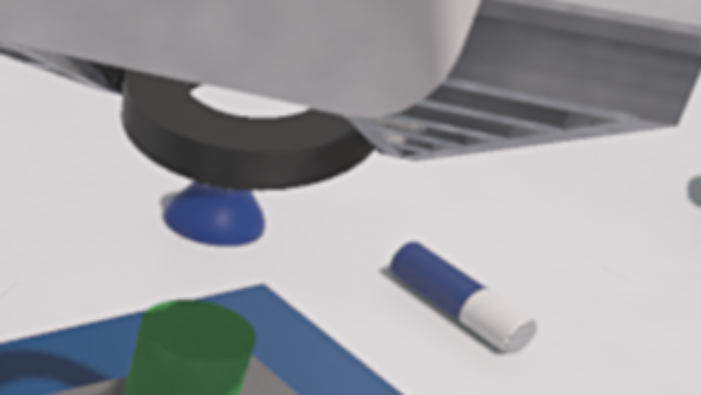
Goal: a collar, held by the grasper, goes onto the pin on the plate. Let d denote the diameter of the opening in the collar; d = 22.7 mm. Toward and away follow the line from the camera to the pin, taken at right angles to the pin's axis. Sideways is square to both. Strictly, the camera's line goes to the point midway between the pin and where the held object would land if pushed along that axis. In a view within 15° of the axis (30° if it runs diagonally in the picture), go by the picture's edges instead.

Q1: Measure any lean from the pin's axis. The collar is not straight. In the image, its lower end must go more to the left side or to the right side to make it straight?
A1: left

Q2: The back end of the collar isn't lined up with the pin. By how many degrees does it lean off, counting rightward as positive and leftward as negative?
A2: -3°

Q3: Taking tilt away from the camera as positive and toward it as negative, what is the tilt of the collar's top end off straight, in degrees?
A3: -9°

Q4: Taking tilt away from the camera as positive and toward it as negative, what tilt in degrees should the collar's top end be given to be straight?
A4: +9°

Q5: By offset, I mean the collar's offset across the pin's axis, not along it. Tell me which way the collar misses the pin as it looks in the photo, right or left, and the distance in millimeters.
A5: Left, 0.8 millimeters

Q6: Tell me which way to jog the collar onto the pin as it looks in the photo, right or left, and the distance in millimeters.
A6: Right, 0.8 millimeters
